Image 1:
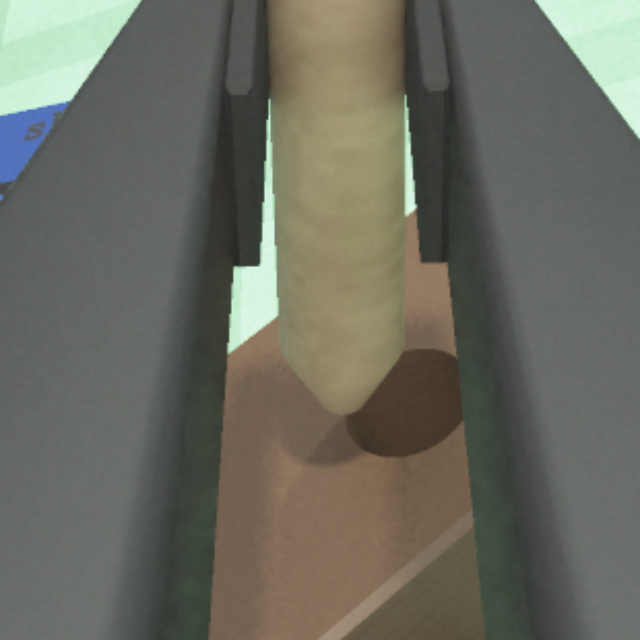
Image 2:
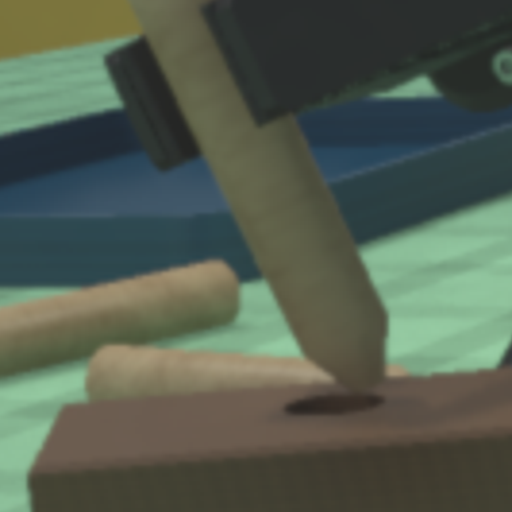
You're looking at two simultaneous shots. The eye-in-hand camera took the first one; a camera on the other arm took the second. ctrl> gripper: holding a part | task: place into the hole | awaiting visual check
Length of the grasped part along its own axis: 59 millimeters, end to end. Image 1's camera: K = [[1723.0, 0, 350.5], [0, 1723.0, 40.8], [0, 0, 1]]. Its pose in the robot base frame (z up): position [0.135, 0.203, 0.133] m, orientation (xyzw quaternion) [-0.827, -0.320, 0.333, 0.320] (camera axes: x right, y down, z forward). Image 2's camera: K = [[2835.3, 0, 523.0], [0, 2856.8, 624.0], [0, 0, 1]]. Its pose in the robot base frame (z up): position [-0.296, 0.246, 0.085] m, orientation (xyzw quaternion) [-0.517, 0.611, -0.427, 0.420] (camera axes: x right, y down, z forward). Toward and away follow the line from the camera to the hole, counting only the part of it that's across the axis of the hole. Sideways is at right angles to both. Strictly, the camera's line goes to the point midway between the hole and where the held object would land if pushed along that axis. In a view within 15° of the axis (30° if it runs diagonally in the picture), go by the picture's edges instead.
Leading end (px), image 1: [342, 399]
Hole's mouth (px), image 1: [408, 401]
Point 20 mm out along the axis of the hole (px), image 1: [330, 252]
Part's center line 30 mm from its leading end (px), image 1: [337, 114]
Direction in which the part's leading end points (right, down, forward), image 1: [0.01, 0.87, 0.49]
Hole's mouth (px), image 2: [334, 404]
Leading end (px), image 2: [370, 386]
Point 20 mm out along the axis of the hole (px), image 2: [318, 233]
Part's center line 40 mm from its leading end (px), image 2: [215, 67]
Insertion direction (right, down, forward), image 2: [0.07, 0.96, 0.28]
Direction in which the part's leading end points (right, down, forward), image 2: [0.43, 0.88, 0.21]
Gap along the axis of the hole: 2 mm
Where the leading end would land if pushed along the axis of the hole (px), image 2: [372, 406]
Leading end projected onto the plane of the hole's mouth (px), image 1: [351, 415]
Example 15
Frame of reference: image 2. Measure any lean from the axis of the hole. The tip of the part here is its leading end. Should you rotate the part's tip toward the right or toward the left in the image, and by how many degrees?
Toward the left, 21°
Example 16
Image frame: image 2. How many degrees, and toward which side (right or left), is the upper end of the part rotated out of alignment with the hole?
21° to the left
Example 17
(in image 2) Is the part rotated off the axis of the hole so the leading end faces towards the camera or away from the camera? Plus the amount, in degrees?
Towards, 4 deg
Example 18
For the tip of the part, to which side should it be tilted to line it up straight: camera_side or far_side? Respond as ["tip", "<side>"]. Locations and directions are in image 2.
["tip", "far_side"]
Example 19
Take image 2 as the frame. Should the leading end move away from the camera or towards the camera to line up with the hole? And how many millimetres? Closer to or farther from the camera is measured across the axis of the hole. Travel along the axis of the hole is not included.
Away, 3 mm
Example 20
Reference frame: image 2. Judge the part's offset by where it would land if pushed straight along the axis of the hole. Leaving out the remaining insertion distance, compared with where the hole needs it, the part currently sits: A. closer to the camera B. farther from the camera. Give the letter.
A
